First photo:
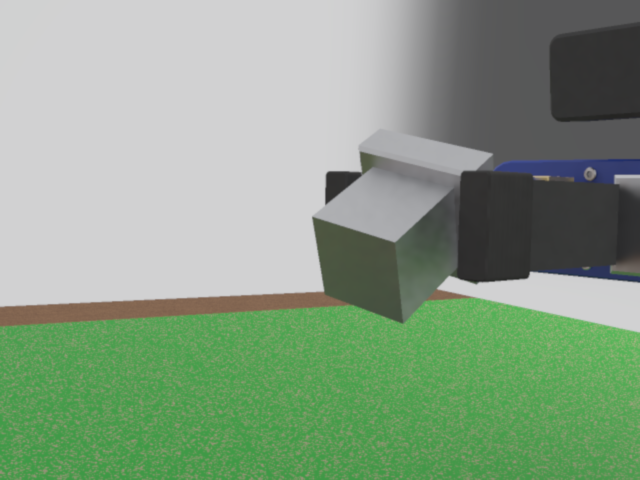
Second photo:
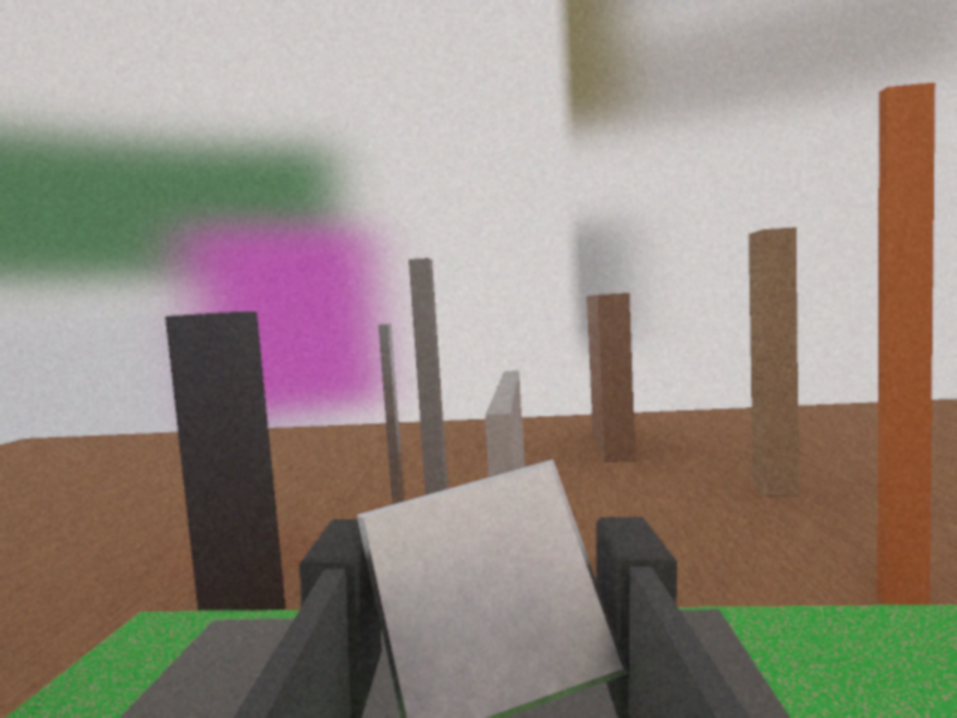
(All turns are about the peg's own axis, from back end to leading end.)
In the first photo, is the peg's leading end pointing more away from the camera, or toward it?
Toward
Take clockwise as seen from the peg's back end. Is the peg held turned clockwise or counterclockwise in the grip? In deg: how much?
Counterclockwise, 16 degrees
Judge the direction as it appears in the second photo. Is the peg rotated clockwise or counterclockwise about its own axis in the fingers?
Counterclockwise
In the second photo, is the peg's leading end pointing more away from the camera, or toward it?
Away
